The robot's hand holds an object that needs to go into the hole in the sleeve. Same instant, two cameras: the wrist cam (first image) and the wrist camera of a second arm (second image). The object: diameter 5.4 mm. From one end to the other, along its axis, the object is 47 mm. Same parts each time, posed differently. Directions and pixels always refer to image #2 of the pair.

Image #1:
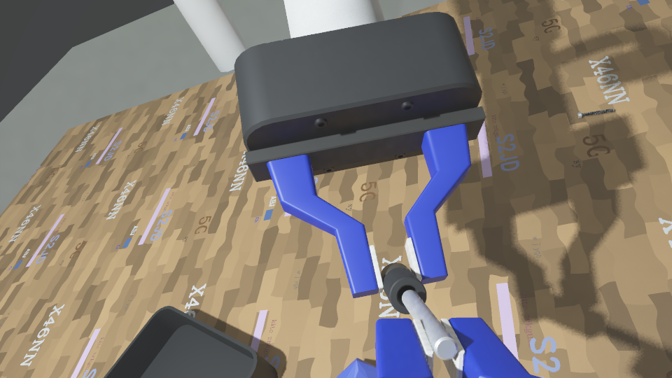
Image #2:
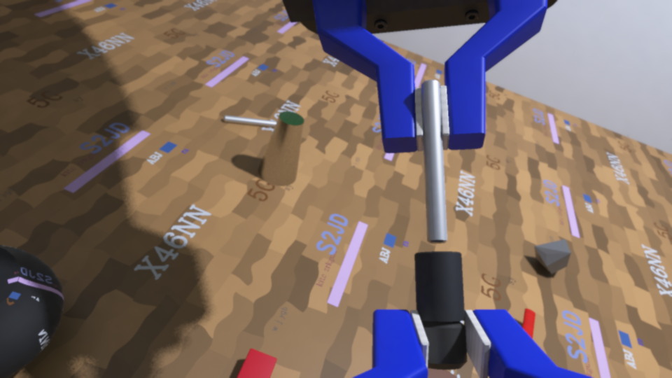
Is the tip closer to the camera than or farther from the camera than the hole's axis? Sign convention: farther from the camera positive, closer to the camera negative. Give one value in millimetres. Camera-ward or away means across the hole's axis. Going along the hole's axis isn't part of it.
-0.1

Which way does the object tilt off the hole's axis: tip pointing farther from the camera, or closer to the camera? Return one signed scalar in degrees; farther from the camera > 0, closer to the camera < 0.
0

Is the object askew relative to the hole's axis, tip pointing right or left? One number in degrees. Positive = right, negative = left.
0

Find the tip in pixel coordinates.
[437, 242]

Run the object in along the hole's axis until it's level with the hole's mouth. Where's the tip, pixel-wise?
[437, 252]

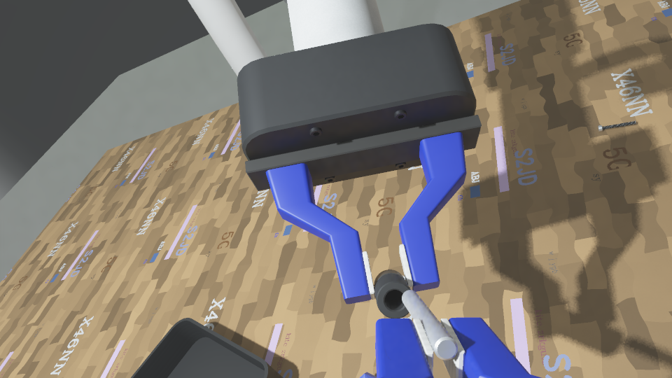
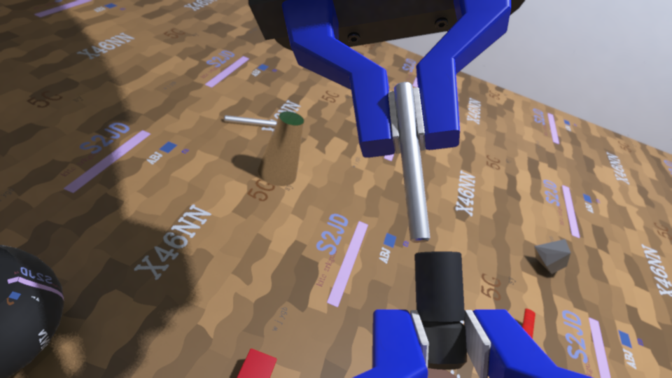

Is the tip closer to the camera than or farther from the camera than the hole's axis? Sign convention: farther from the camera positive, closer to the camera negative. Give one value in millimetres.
-1.5

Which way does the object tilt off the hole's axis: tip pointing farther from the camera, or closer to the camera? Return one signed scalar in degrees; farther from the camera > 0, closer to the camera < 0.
-3

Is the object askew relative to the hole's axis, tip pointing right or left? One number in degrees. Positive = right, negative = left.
4

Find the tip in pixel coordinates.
[420, 241]

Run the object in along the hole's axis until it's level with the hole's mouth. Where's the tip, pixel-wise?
[420, 252]

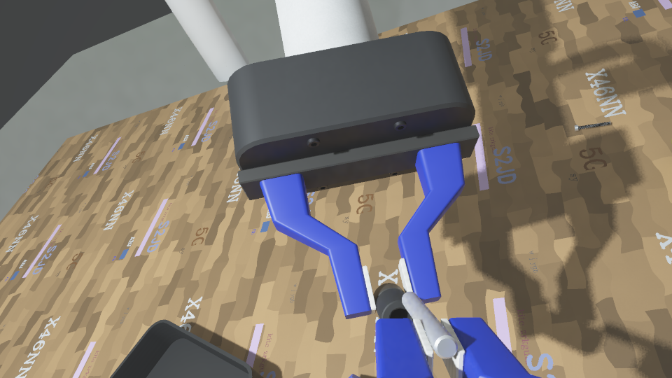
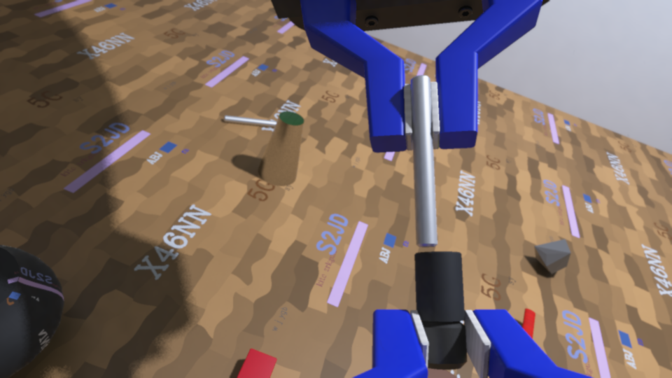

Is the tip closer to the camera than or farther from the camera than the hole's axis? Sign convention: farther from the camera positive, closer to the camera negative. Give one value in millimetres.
-6.8

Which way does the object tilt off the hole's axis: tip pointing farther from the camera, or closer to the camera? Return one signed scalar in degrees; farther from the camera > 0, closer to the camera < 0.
0

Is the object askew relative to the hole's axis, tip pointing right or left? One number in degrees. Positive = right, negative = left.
0

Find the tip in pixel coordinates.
[426, 246]

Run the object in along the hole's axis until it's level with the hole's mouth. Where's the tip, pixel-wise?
[427, 251]

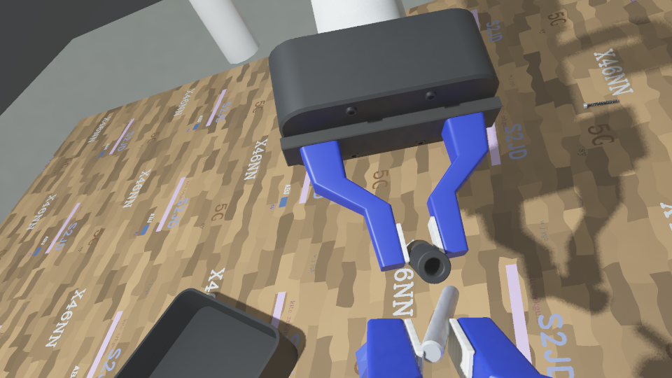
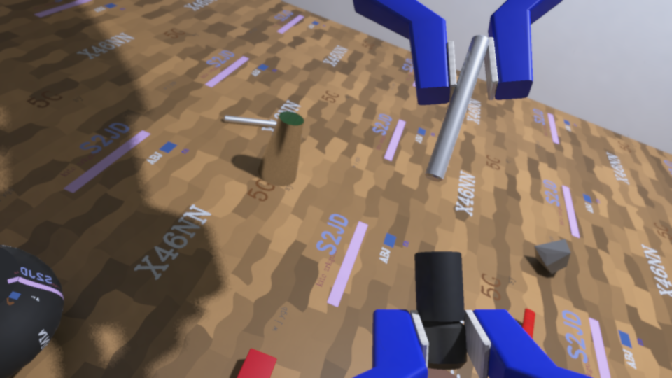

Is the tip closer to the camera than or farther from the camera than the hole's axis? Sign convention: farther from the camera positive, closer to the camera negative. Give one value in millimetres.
4.0

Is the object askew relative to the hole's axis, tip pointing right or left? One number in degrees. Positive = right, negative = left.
-20

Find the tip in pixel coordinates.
[433, 178]

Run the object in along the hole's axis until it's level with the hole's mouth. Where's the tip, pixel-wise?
[436, 253]

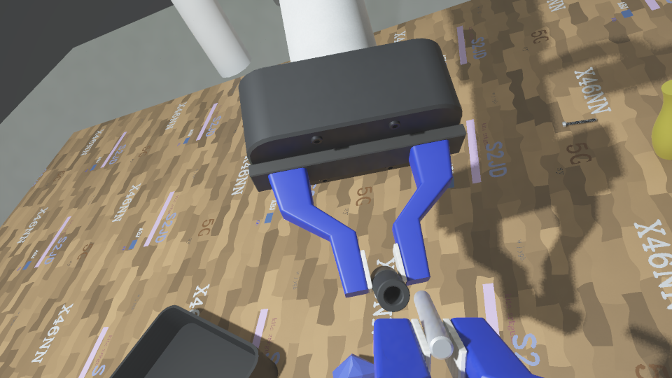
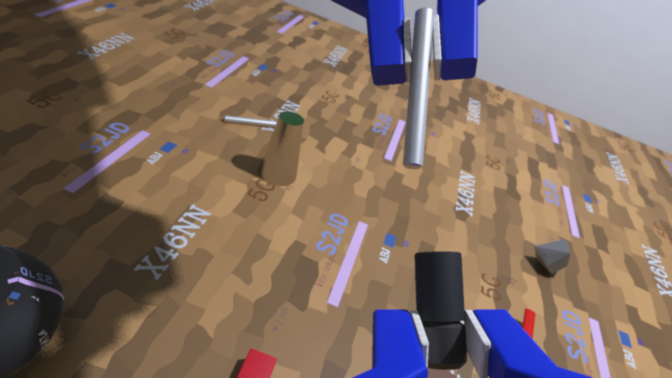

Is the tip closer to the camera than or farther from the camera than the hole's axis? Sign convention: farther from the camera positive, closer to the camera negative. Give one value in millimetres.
-4.8

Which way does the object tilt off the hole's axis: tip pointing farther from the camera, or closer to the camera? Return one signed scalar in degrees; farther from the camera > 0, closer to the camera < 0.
0

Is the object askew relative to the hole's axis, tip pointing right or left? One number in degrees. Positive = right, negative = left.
-6

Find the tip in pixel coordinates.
[412, 167]

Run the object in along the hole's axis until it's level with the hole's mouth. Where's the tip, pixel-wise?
[415, 251]

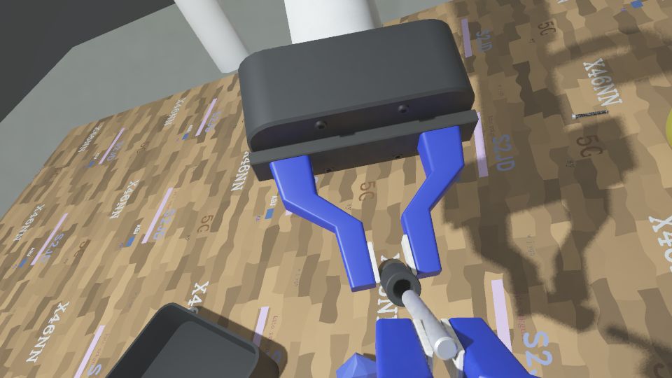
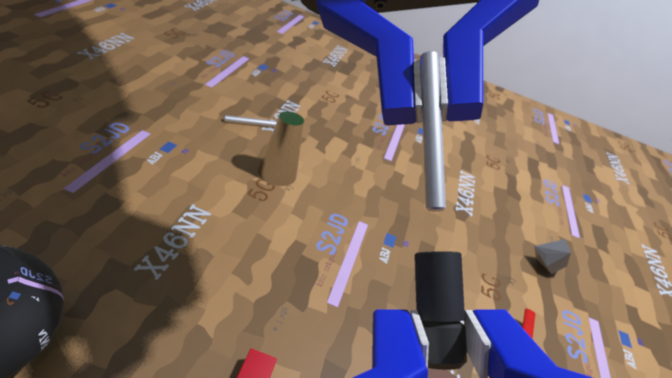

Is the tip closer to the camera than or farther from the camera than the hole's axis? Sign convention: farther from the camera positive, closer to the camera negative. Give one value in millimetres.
0.0

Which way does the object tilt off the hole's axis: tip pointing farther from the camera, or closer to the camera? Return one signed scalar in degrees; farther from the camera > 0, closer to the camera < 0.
0

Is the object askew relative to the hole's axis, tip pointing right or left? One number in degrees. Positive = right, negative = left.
0

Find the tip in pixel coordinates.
[435, 210]

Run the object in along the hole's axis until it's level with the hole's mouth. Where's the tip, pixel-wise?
[437, 252]
